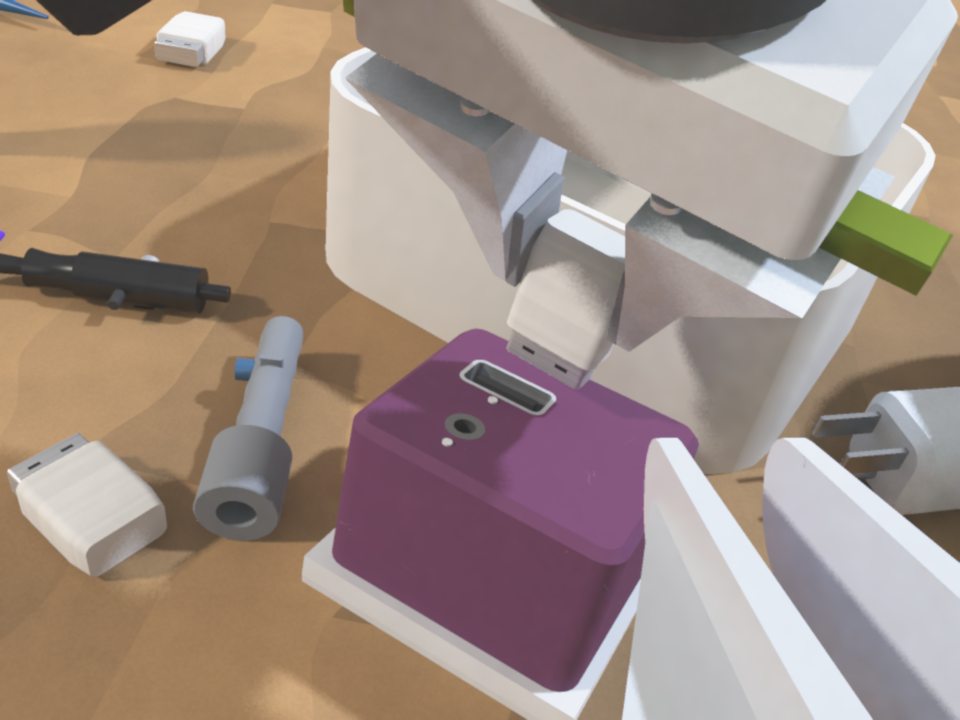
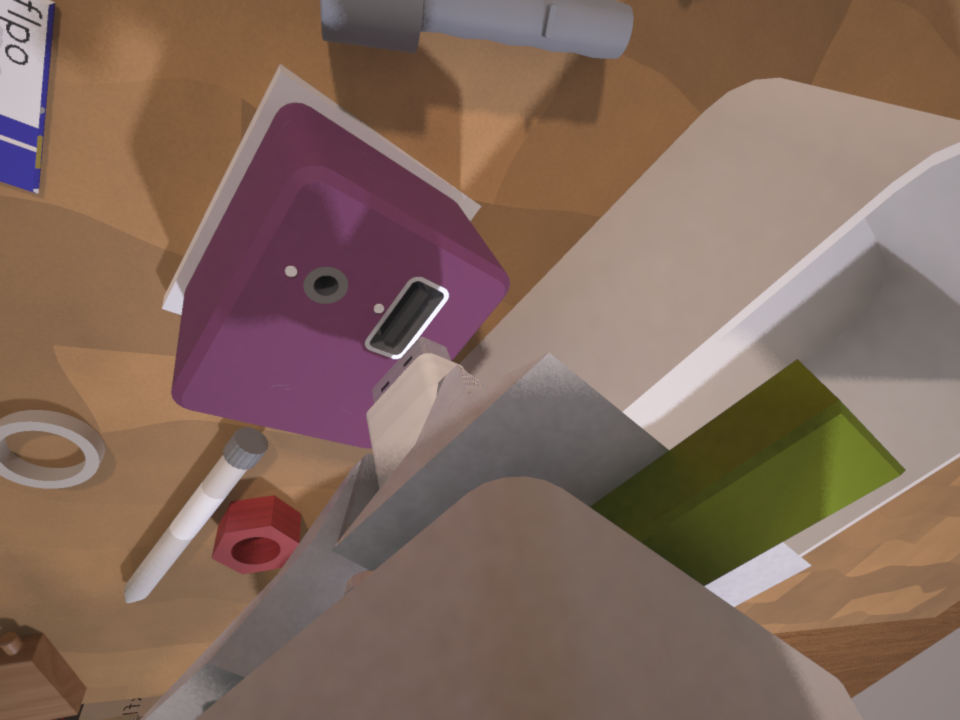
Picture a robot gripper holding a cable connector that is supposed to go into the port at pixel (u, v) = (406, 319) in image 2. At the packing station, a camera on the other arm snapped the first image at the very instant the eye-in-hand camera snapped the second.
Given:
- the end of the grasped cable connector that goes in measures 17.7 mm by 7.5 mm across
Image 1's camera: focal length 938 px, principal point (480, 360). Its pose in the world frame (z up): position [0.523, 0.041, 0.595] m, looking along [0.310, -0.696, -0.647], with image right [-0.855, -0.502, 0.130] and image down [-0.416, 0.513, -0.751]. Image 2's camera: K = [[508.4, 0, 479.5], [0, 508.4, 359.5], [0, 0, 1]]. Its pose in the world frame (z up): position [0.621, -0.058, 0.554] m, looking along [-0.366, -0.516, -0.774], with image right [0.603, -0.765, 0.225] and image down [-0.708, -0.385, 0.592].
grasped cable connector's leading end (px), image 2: (408, 369)
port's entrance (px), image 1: (507, 386)
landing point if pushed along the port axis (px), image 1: (539, 394)
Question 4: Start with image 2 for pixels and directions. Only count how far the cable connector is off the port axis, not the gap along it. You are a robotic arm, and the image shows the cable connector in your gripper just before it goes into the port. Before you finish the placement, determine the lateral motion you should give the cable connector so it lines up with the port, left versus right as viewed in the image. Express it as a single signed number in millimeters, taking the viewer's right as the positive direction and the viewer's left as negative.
+3.2 mm
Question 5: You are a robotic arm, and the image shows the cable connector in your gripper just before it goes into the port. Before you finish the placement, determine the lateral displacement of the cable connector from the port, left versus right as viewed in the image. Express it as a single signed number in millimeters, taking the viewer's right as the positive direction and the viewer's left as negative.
-3.2 mm
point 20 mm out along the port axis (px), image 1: (529, 307)
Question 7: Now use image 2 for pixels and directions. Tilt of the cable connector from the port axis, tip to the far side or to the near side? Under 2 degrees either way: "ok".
near side
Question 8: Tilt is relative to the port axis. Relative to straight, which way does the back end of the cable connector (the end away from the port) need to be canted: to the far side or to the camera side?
Camera side
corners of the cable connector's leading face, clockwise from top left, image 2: (419, 334), (448, 347), (398, 400), (369, 391)
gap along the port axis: 8.1 mm
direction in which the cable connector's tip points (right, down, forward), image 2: [-0.29, -0.69, 0.66]
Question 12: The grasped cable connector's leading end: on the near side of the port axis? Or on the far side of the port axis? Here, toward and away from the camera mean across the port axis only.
far side
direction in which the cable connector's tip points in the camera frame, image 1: [-0.27, 0.78, 0.56]
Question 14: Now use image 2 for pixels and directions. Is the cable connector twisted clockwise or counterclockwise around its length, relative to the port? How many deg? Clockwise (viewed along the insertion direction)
clockwise, 2 degrees
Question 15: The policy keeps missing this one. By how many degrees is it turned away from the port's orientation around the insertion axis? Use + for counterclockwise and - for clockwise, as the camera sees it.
-2°
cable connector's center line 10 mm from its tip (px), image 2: (418, 405)
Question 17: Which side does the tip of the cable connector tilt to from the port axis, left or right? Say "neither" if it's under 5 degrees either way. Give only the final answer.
neither
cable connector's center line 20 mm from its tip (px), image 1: (579, 283)
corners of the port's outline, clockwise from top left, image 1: (461, 376), (480, 360), (554, 396), (537, 414)
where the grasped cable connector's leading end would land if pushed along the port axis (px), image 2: (399, 345)
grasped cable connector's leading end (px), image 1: (548, 363)
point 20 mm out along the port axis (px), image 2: (431, 383)
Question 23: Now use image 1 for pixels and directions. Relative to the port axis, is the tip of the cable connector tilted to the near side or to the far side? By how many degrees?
far side, 1 degree
